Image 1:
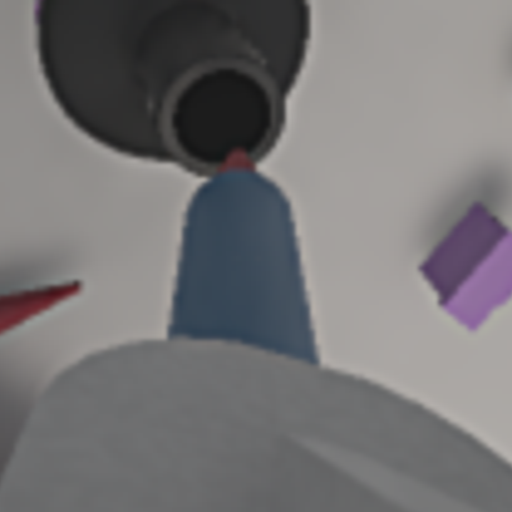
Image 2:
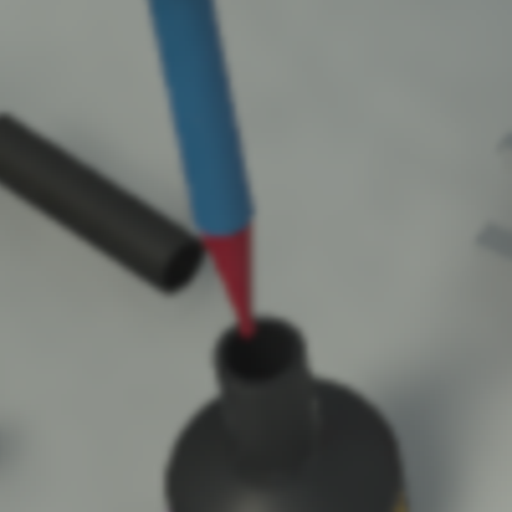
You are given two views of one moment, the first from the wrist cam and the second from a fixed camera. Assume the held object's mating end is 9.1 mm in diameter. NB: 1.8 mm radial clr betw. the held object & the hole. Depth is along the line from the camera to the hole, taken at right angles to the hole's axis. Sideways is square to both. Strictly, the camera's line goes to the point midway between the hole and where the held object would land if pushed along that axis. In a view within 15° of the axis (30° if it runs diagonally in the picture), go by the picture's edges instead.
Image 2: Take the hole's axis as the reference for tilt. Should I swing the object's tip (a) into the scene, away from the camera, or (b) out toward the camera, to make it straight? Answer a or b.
a
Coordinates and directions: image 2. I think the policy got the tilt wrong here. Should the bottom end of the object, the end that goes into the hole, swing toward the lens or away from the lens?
away
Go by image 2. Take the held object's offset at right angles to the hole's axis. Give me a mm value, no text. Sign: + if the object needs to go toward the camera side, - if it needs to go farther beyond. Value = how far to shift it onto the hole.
-1.4
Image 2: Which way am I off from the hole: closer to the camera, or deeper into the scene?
Closer to the camera.
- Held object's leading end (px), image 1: (237, 157)
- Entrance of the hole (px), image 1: (222, 117)
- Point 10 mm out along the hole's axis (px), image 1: (238, 148)
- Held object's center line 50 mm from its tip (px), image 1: (240, 332)
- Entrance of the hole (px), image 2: (259, 352)
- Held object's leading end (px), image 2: (247, 332)
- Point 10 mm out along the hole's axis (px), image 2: (252, 318)
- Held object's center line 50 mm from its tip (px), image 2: (199, 94)
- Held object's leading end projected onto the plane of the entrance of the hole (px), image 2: (253, 360)
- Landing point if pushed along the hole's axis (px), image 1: (224, 131)
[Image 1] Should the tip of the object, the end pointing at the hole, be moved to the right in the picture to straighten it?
No
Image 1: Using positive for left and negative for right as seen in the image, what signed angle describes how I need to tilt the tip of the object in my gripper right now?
6°
